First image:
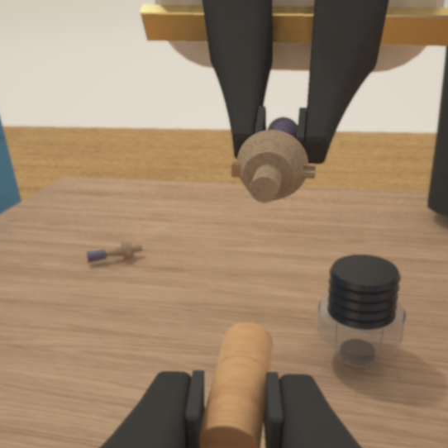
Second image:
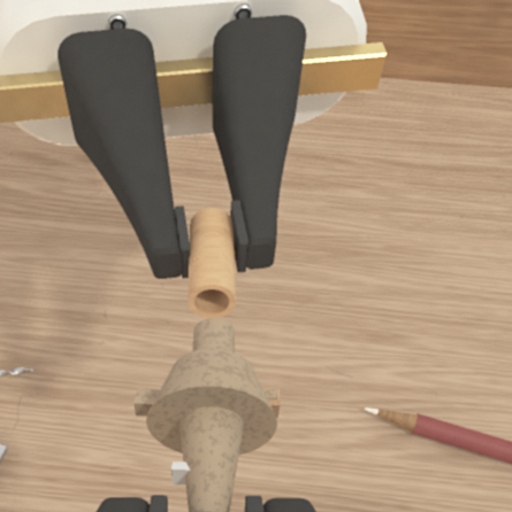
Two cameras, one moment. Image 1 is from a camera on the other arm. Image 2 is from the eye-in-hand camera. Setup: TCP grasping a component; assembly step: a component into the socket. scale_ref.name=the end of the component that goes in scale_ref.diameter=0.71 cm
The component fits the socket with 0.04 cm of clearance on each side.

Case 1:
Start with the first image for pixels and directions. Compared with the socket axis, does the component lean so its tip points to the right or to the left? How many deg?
Left, 2 deg
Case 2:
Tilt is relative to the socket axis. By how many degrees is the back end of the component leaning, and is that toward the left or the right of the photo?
2°, toward the right.
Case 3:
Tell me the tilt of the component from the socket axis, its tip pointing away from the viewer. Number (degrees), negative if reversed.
-1
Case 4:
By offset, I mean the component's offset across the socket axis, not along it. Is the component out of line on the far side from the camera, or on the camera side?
On the camera side, 22.8 mm.
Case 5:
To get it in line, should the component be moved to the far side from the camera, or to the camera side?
To the far side from the camera, 22.8 mm.
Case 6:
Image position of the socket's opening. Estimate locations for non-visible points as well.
(248, 342)
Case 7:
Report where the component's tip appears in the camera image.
(263, 189)
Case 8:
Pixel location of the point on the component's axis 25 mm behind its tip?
(274, 159)
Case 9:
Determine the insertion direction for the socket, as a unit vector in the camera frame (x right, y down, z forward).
[-0.14, 0.50, -0.86]
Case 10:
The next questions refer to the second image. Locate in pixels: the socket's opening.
(211, 302)
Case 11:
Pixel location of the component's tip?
(214, 331)
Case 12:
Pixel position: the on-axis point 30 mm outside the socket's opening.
(212, 409)
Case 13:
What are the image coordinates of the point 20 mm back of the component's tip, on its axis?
(211, 429)
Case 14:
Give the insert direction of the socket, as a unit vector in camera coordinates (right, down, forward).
[0.01, -0.76, 0.65]
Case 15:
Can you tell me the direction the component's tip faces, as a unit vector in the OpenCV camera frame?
[0.04, -0.78, 0.63]
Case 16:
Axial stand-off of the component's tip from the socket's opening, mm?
30.1 mm
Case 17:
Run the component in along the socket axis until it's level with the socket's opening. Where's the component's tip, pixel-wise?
(213, 220)
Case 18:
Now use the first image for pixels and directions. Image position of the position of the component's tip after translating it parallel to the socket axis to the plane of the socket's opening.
(248, 249)
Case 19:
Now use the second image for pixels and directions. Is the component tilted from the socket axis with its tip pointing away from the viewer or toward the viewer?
Toward
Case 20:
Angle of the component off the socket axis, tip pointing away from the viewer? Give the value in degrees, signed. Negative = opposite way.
-2
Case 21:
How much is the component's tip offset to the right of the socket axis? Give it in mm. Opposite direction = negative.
0.4
